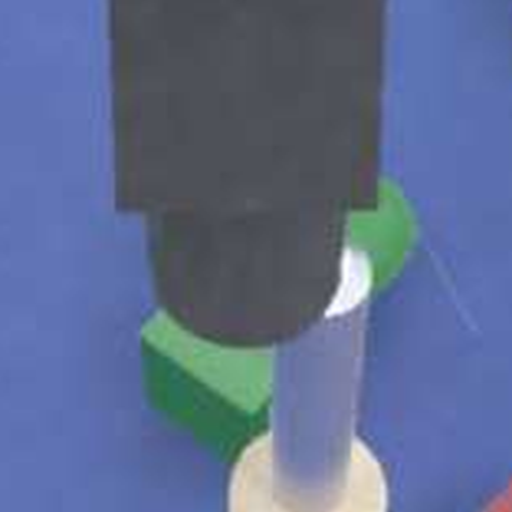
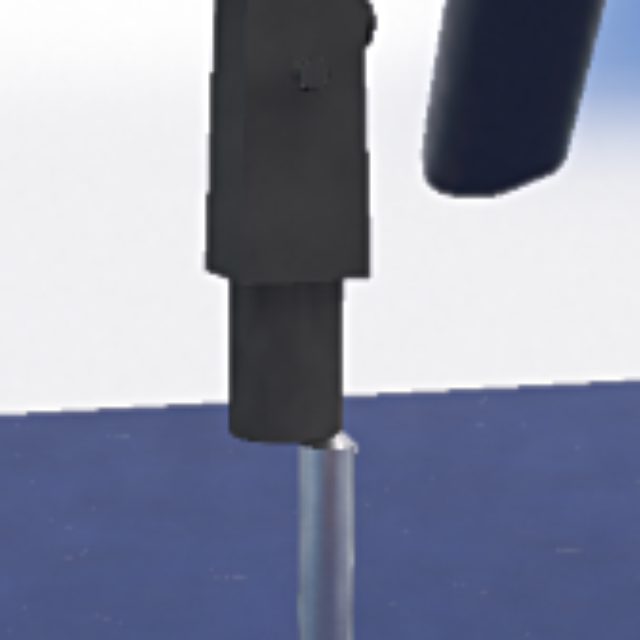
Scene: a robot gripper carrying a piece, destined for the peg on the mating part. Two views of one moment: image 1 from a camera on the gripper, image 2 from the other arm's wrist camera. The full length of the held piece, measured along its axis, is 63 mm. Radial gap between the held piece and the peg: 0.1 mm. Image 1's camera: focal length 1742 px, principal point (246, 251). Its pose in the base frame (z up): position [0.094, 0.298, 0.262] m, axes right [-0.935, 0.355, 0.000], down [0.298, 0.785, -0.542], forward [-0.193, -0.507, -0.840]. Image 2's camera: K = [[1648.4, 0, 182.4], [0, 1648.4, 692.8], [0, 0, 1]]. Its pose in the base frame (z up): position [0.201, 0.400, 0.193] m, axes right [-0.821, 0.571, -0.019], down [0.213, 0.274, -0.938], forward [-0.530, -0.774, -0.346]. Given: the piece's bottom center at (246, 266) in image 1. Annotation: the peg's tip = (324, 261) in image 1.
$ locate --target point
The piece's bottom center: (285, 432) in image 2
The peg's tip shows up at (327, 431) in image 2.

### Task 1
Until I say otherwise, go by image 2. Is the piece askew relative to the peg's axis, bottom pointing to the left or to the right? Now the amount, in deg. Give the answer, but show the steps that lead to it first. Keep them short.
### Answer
Bottom at (285, 432)
50 mm back along its center line: (286, 18)
If it were straight, that would be at (286, 18)
The difference has a component of 0.0 px to the left
At about 8.36 px/mm, that's 0.0 / 8.36 = 0.0 mm
Its upper end leans asin(0.0 / 50) = 0° that way
Answer: 0°

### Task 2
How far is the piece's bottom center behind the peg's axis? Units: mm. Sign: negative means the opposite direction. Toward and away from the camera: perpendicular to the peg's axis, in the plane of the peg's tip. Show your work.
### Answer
Image 2: bottom at (285, 432), peg at (327, 431)
Image 1: bottom at (246, 266), peg at (324, 261)
Let g be the gap along the axis, d the offset away from image 2's camera, and s the offset to the right in image 2
s ≈ -5.5 mm
In image 2 it looks -0.2 mm out along the axis: 0.98 g + 0.2 d = -0.2
In image 1 it looks -0.8 mm out along the axis: 0.54 g + 0.82 d - 0.19 s = -0.8
Solving: g = 0.3 mm, d = -2.4 mm
Answer: -2.4

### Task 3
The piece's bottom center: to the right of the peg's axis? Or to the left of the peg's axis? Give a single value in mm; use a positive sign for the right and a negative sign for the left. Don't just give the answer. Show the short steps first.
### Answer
Bottom at (285, 432), peg at (327, 431)
Gap along the axis ≈ 0.3 mm
Pushed straight on, it lands at (285, 435)
Its miss has a component of 41.7 px to the left
Scale that way ≈ 7.65 px/mm
Offset = 41.7 / 7.65 = 5.5 mm
Answer: -5.5
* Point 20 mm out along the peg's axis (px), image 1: (335, 99)
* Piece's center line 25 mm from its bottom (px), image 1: (246, 55)
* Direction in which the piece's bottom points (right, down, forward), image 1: [0.00, 0.54, 0.84]
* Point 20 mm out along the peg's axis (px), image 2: (328, 275)
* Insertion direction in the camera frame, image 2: [0.02, 0.94, 0.35]
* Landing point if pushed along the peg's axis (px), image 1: (246, 268)

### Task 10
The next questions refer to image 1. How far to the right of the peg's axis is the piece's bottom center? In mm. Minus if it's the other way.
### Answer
-5.9
